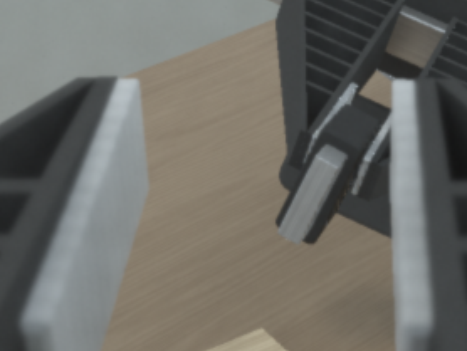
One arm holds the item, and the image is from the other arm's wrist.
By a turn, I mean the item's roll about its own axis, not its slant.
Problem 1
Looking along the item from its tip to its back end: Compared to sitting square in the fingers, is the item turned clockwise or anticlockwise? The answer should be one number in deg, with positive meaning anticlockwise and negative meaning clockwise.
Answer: -4
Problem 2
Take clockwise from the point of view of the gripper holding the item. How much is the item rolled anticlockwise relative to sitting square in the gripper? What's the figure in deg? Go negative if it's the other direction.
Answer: 4
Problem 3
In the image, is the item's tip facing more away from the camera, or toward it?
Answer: Toward
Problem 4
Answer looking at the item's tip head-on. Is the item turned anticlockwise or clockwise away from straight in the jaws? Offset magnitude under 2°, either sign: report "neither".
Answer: Clockwise
